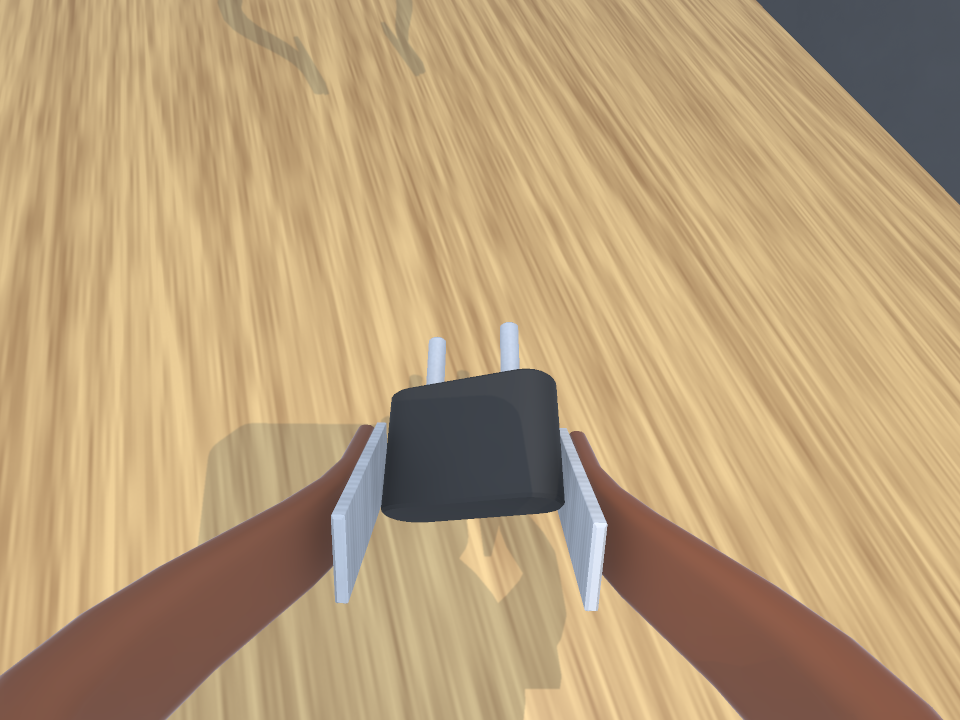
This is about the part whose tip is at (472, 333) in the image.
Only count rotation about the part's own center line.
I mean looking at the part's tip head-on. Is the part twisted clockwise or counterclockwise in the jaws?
Clockwise
